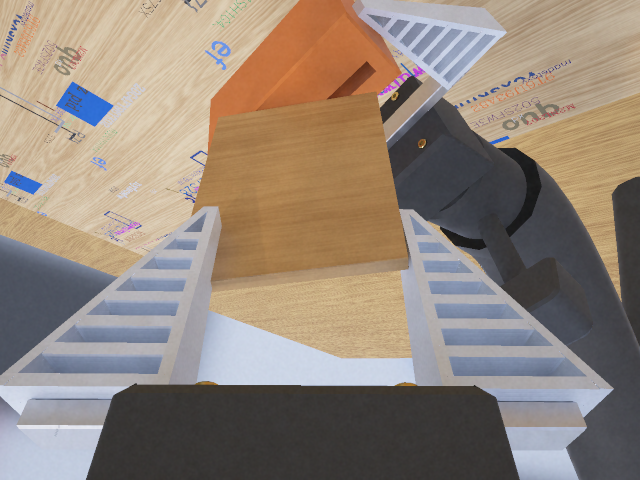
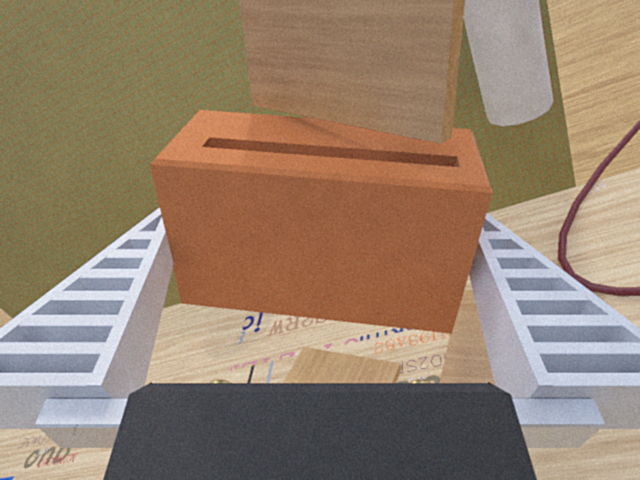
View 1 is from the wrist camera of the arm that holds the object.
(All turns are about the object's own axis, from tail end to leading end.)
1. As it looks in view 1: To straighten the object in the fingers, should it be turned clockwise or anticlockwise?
clockwise
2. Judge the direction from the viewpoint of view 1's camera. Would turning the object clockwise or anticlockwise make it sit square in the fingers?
clockwise
